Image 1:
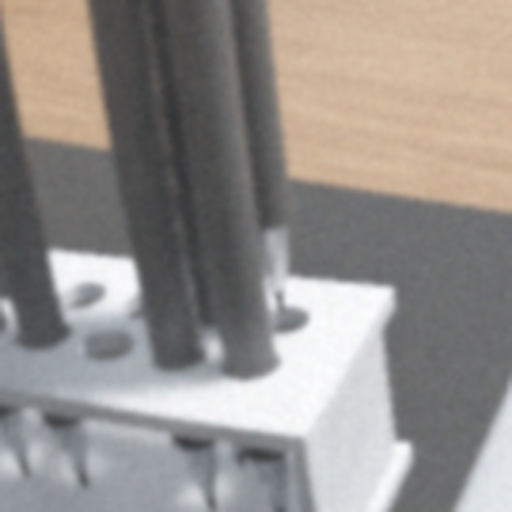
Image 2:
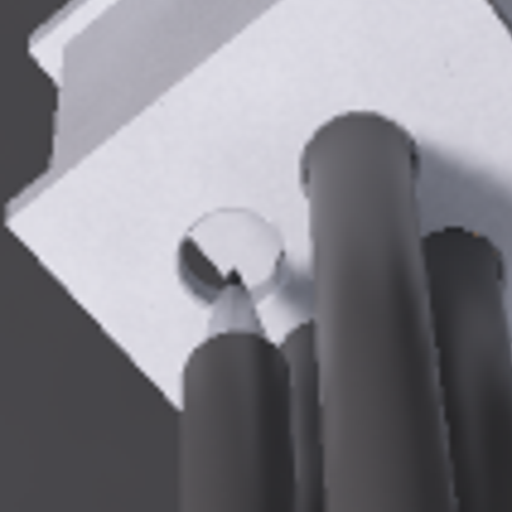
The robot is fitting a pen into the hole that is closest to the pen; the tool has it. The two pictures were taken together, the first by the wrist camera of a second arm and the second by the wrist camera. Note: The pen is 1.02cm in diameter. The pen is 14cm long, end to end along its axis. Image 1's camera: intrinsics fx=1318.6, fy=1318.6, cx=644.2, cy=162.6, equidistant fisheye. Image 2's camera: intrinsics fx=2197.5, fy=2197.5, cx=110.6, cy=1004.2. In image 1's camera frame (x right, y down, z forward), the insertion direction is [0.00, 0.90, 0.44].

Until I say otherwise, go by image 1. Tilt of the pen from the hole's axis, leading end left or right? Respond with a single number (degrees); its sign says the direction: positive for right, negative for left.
0
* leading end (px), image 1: [281, 309]
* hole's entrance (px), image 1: [282, 319]
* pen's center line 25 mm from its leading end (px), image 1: [264, 193]
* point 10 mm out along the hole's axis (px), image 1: [275, 275]
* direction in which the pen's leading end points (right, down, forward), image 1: [0.00, 0.90, 0.44]
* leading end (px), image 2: [233, 272]
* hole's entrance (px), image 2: [233, 262]
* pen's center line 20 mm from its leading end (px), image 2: [235, 381]
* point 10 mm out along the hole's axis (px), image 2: [234, 314]
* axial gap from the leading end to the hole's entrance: 2.5 mm
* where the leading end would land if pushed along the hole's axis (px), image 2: [233, 260]
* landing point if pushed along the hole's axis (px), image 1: [283, 320]
